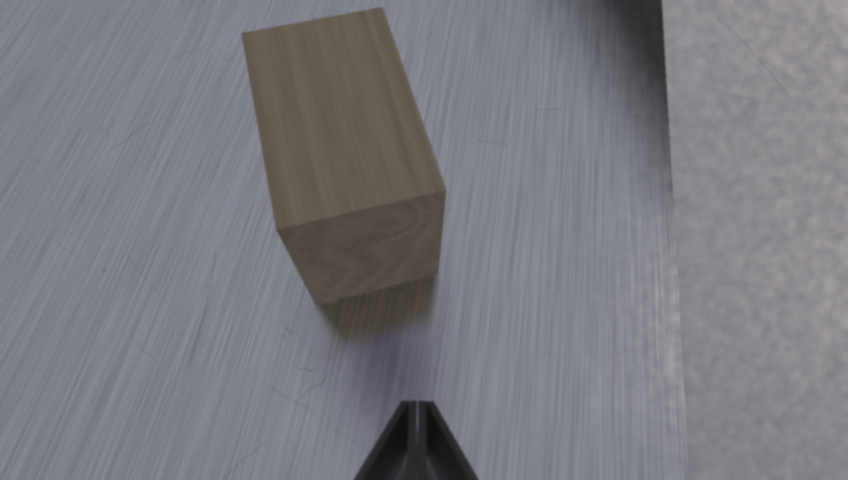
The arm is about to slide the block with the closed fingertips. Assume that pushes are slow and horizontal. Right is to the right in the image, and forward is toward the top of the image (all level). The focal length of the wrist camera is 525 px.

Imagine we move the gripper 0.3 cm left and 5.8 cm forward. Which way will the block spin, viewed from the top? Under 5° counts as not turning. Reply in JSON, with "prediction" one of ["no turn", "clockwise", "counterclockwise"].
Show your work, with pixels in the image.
The push goes from [417, 425] to [406, 179].
In the image, it goes mostly up.
The center of mass is at [347, 163]. Projected to the push's height, it's at [343, 144].
The push's line passes right of the center of mass.
Pushing up, right of the center of mass, turns it counterclockwise.
Answer: {"prediction": "counterclockwise"}

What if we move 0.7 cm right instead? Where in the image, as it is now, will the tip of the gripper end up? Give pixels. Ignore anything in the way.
[454, 425]

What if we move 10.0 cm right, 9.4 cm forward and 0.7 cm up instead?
[789, 55]

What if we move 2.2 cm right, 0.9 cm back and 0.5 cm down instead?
[526, 476]
